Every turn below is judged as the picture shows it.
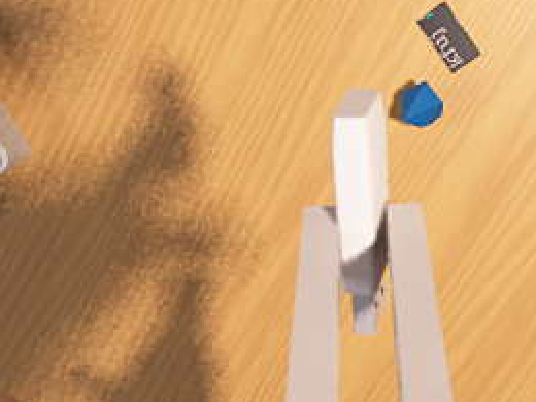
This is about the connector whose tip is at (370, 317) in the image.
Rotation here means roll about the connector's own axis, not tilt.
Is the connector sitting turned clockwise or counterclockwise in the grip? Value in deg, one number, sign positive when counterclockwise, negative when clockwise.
-14
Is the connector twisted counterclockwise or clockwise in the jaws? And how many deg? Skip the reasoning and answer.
Clockwise, 14°
